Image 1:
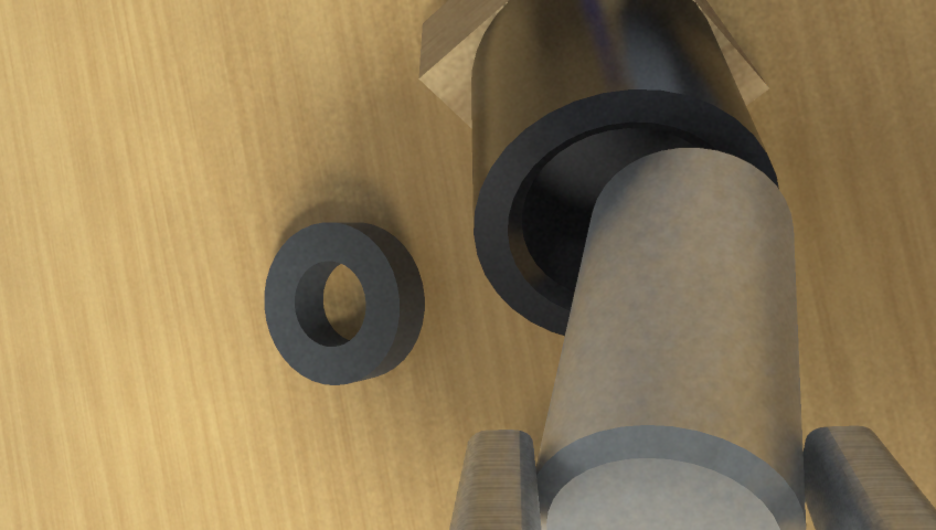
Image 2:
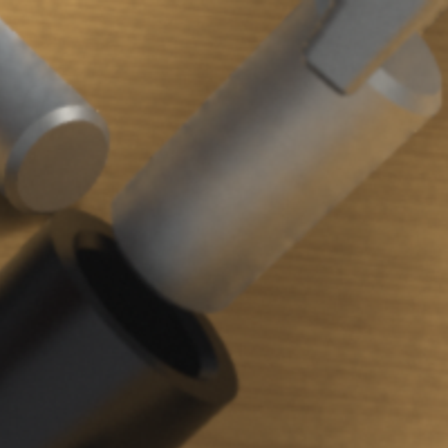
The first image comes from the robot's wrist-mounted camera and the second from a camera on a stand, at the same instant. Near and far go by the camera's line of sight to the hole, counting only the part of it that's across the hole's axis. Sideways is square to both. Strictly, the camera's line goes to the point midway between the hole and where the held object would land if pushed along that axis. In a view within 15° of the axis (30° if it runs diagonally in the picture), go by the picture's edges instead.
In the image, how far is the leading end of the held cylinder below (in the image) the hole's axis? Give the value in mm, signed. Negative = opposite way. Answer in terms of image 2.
-3.5

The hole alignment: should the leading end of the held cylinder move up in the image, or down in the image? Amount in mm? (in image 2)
3.5 mm down

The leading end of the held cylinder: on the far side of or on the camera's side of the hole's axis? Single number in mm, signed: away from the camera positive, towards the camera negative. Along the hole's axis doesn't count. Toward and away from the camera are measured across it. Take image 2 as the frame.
7.6

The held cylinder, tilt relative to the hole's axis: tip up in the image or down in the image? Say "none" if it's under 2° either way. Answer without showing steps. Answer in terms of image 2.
none

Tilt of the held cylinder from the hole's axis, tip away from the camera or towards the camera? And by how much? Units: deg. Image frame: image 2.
13° away
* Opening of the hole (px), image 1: (626, 226)
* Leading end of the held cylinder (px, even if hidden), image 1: (690, 225)
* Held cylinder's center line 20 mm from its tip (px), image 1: (681, 322)
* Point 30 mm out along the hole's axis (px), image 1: (658, 376)
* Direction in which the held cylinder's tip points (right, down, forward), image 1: [0.21, -0.59, 0.78]
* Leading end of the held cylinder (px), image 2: (165, 257)
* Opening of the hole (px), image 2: (147, 304)
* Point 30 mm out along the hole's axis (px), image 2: (280, 175)
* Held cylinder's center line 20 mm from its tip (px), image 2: (244, 178)
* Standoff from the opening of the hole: 5.3 mm
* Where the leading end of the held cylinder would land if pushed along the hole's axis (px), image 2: (142, 278)
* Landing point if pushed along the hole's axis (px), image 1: (683, 203)

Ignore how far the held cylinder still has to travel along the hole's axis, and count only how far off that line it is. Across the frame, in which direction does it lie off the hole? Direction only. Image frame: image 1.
right
